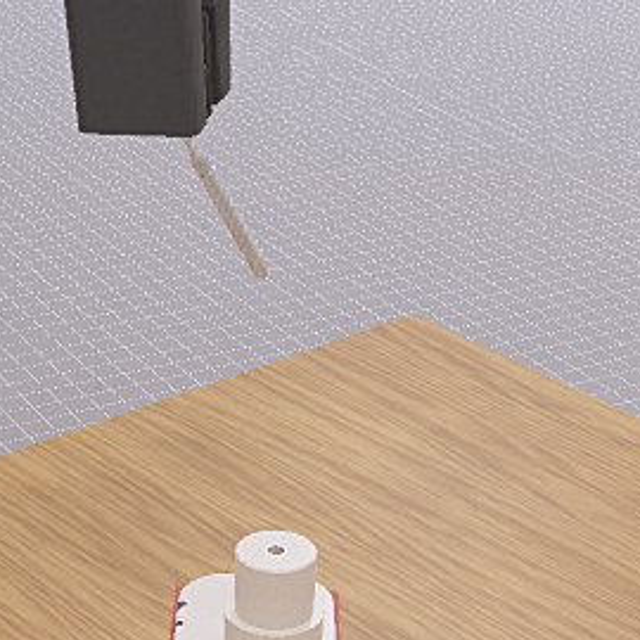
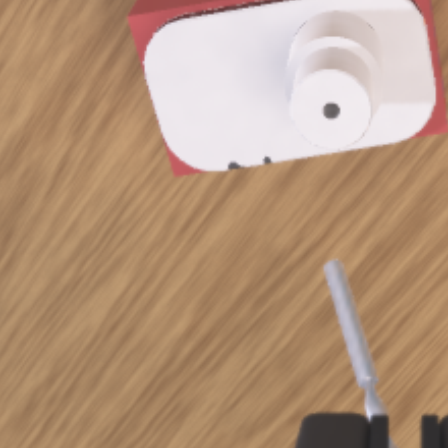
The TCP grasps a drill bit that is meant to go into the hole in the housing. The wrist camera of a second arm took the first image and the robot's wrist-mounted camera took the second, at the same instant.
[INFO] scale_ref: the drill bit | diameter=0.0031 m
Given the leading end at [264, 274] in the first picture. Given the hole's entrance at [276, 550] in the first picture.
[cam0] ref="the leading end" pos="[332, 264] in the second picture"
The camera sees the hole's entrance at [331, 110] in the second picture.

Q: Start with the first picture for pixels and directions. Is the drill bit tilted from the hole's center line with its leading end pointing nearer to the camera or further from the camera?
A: Further

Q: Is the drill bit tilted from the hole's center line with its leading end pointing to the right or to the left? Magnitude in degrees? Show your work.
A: Leading end at [264, 274]
20 mm back along its center line: [211, 180]
If it were straight, that would be at [267, 160]
The difference has a component of 55.4 px to the left
At about 6.03 px/mm, that's 55.4 / 6.03 = 9.2 mm
Its back end leans asin(9.2 / 20) = 27° that way, so its leading end points to the right
Final answer: Right, 27 degrees

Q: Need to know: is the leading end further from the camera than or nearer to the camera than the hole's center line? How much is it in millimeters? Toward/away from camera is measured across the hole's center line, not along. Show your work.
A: The first picture: leading end at [264, 274], hole at [276, 550]
The second picture: leading end at [332, 264], hole at [331, 110]
Let g be the gap along the axis, d the offset away from the first picture's camera, and s the offset to the right in the first picture
s ≈ -3.7 mm
In the first picture it looks 47.5 mm out along the axis: 0.86 g + 0.51 d = 47.5
In the second picture it looks 3.0 mm across the axis (right is positive): -0.95 d - 0.31 s = 3.0
Solving: g = 56.4 mm, d = -2.0 mm
Final answer: Nearer, 2.0 mm
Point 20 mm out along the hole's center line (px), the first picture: [279, 457]
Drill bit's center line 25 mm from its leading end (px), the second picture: [373, 400]
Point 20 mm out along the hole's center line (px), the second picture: [326, 152]
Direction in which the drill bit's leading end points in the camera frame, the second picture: [-0.26, -0.85, 0.45]
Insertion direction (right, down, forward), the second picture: [-0.01, -0.59, 0.81]
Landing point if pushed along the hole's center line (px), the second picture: [344, 128]
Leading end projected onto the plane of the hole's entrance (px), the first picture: [256, 554]

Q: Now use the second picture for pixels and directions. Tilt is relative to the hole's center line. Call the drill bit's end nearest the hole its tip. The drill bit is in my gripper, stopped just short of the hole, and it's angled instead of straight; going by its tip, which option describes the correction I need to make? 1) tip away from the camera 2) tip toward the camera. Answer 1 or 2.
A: 1

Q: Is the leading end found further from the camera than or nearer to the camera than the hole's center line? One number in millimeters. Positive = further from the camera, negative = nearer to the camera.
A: 3.0
